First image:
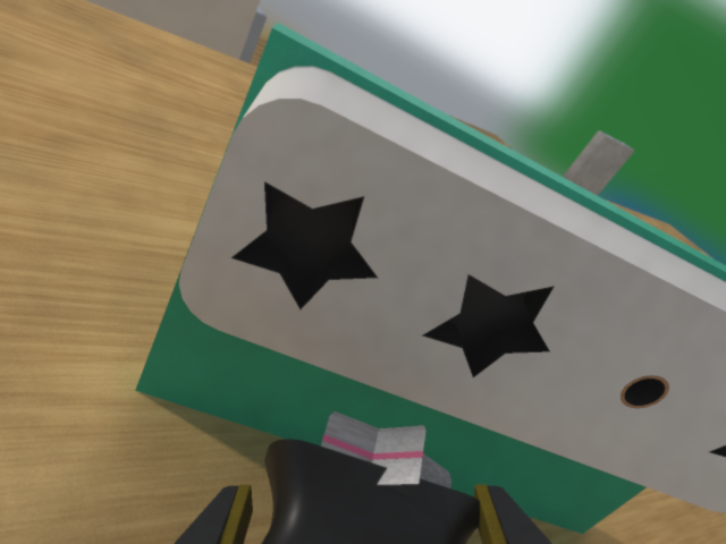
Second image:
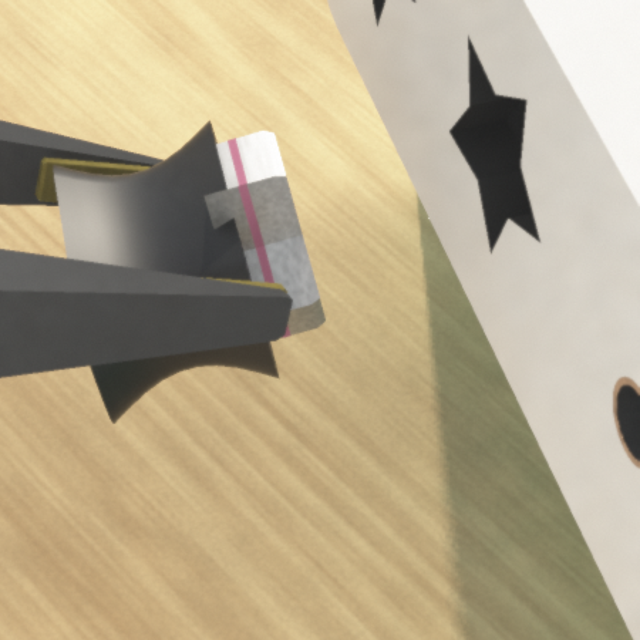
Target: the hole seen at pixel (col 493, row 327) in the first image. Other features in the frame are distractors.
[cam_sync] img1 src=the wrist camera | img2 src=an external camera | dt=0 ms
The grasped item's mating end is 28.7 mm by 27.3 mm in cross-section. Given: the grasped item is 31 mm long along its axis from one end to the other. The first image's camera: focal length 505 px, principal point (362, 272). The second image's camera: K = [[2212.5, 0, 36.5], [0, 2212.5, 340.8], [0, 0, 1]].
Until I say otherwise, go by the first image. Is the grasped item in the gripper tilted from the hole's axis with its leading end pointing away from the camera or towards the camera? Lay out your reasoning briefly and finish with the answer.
Leading end at (380, 449)
10 mm back along its center line: (370, 499)
If it were straight, that would be at (382, 495)
The difference has a component of 4.0 px away from the camera
At about 3.28 px/mm, that's 4.0 / 3.28 = 1.2 mm
Its tail end leans asin(1.2 / 10) = 7° that way, so its leading end points towards the camera
So: towards

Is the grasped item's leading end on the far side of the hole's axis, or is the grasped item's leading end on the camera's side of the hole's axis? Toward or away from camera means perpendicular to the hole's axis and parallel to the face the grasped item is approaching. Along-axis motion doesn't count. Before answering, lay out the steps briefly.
The first image: leading end at (380, 449), hole at (493, 327)
The second image: leading end at (301, 229), hole at (494, 153)
Let g be the gap along the axis, d the offset away from the first image's camera, and s the offset to the right in the first image
s ≈ -26.8 mm
In the first image it looks 16.8 mm out along the axis: 0.67 g + 0.73 d + 0.13 s = 16.8
In the second image it looks 4.9 mm across the axis (down is positive): 0.98 d + 0.22 s = 4.9
Solving: g = 18.3 mm, d = 11.0 mm
So: far side

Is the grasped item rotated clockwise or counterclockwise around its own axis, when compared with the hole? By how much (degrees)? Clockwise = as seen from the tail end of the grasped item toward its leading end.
counterclockwise, 12°

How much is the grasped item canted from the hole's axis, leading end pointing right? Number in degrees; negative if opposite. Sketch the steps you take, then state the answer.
Leading end at (380, 449)
10 mm back along its center line: (370, 499)
If it were straight, that would be at (382, 495)
The difference has a component of 12.8 px left
At about 5.37 px/mm, that's 12.8 / 5.37 = 2.4 mm
Its tail end leans asin(2.4 / 10) = 14° that way, so its leading end points right
So: 14
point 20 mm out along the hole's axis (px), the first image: (517, 398)
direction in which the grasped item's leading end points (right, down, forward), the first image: [0.21, -0.67, 0.71]
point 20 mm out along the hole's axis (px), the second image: (343, 184)
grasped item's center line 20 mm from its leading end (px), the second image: (160, 269)
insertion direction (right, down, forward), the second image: [0.97, -0.21, 0.14]
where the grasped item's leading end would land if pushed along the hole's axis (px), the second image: (428, 202)
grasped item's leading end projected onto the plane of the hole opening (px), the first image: (378, 381)
